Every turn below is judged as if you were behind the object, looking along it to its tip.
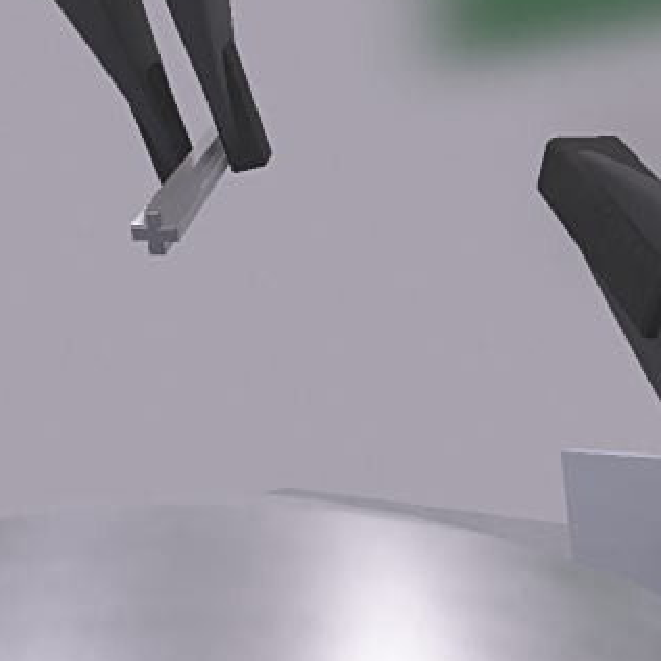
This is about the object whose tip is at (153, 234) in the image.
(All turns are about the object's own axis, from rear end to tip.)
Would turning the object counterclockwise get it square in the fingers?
No

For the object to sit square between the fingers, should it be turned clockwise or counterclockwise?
Clockwise
